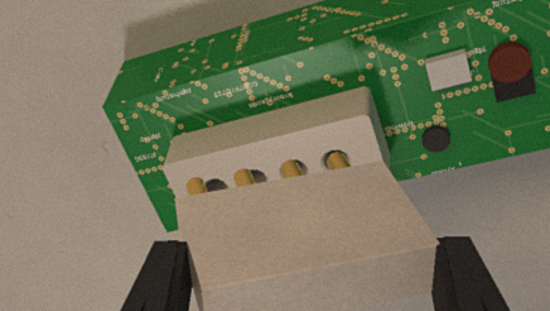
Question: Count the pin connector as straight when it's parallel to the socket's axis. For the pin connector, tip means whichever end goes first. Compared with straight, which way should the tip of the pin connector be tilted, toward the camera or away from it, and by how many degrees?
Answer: Toward the camera, 5°

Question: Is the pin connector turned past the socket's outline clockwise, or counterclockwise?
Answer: clockwise

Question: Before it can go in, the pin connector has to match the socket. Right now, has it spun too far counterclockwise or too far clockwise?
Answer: clockwise

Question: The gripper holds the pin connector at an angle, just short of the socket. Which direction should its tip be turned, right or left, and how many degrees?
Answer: Right, 19 degrees

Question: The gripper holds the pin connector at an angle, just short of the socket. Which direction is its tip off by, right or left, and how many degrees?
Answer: Left, 19 degrees

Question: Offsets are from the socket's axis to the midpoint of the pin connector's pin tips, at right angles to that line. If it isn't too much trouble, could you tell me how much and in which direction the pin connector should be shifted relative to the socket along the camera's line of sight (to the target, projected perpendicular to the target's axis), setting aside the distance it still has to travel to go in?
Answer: 12 mm away from the camera

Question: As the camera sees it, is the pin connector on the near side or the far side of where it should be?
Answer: the near side
